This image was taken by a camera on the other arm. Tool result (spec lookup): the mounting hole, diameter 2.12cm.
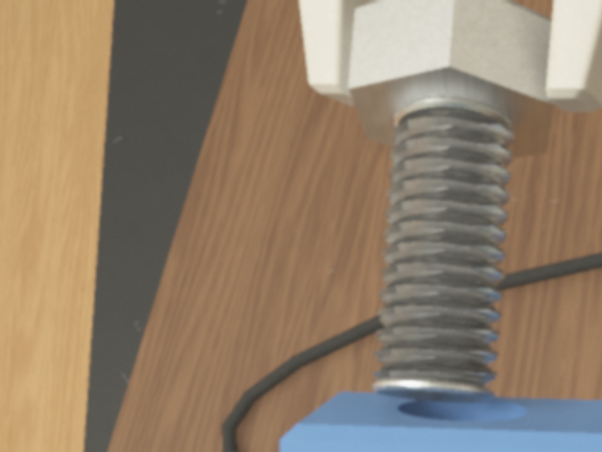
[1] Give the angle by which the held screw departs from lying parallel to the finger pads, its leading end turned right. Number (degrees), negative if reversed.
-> 6
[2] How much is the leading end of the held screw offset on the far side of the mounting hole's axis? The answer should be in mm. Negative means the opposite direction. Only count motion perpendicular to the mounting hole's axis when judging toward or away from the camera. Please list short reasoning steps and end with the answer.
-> Leading end at (433, 396), mounting hole at (463, 408)
Gap along the axis ≈ 2.4 mm
Pushed straight in, it lands at (433, 412)
Its miss has a component of 3.8 px toward the camera
Scale that way ≈ 1.11 px/mm
Offset = 3.8 / 1.11 = 3.4 mm
So: -3.4
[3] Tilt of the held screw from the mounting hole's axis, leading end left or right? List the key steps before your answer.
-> Leading end at (433, 396)
50 mm back along its center line: (457, 90)
If it were straight, that would be at (440, 58)
The difference has a component of 16.7 px right
At about 6.51 px/mm, that's 16.7 / 6.51 = 2.6 mm
Its back end leans asin(2.6 / 50) = 3° that way, so its leading end points left
So: left
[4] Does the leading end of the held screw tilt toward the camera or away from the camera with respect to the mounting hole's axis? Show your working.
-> If it were straight, the held screw would be seen about 81° from end-on
It's seen about 95° from end-on
Its back end leans 95 - 81 = 14° away from the camera, so its leading end points toward the camera
So: toward
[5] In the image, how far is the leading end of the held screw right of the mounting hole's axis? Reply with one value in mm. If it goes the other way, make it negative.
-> -4.7
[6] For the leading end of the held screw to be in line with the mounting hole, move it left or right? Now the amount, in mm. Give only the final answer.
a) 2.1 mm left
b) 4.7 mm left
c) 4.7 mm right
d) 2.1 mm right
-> c
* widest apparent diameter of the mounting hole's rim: 131 px
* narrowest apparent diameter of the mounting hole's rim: 23 px
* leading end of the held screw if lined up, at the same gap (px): (463, 393)
